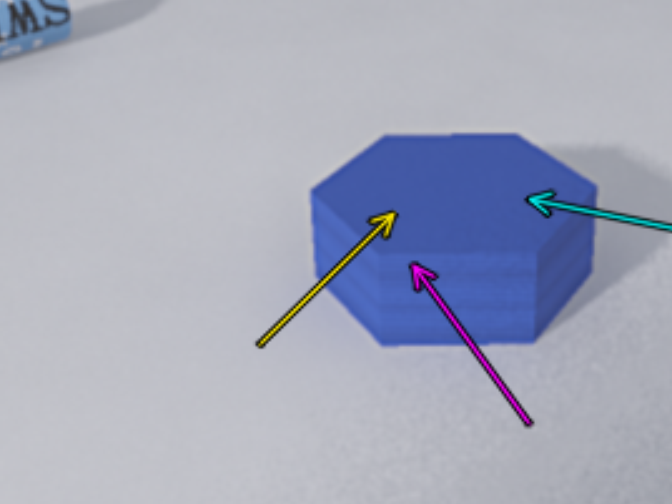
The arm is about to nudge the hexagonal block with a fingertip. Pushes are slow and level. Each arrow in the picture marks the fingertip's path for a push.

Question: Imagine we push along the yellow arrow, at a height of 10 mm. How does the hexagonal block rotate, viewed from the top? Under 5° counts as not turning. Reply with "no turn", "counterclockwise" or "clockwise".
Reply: clockwise
